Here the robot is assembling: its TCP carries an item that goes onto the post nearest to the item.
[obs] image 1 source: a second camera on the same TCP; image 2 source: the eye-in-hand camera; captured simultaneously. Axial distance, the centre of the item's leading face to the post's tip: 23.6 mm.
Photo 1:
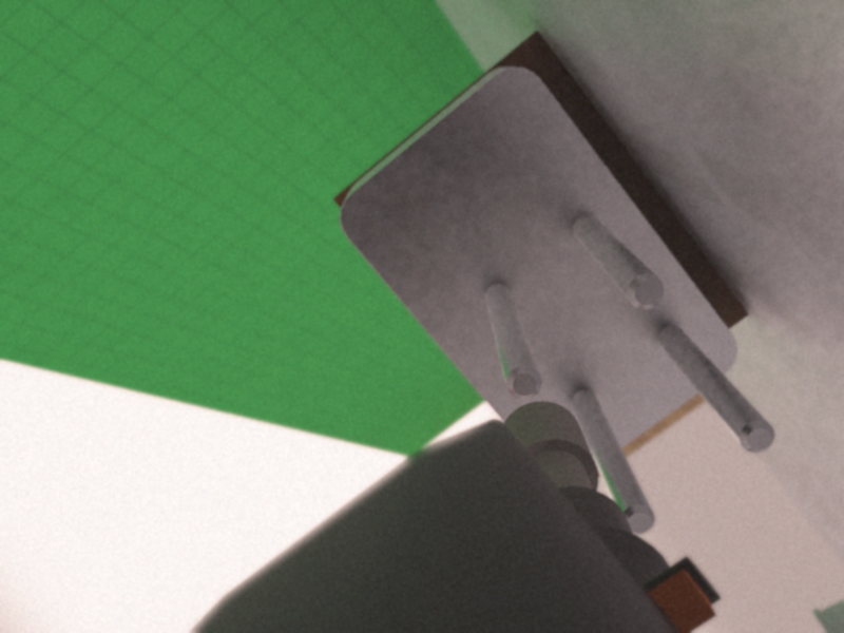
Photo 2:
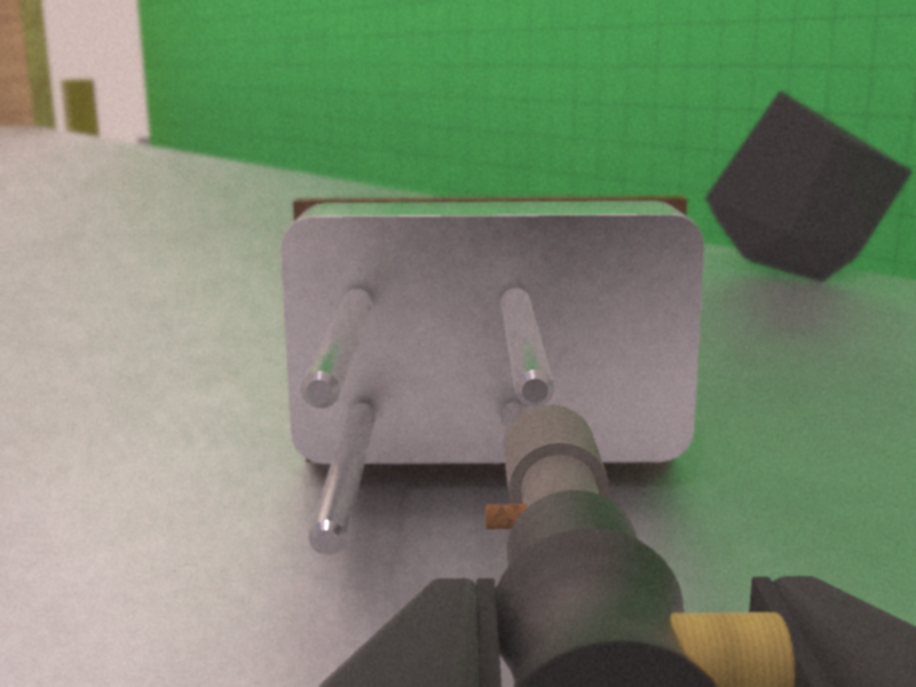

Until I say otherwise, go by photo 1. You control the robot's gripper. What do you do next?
It's lined up and straight, so push it straight on.
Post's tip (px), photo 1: (524, 384)
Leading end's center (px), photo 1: (540, 438)
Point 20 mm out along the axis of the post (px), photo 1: (538, 430)
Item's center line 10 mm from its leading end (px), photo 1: (549, 468)
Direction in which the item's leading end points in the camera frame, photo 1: [0.00, -0.27, 0.96]
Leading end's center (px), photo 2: (549, 446)
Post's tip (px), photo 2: (535, 390)
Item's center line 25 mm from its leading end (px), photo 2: (567, 530)
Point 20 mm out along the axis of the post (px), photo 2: (545, 436)
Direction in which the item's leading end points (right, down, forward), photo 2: [0.00, -0.27, 0.96]
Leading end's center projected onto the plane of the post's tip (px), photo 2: (536, 390)
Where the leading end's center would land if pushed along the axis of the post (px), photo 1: (523, 383)
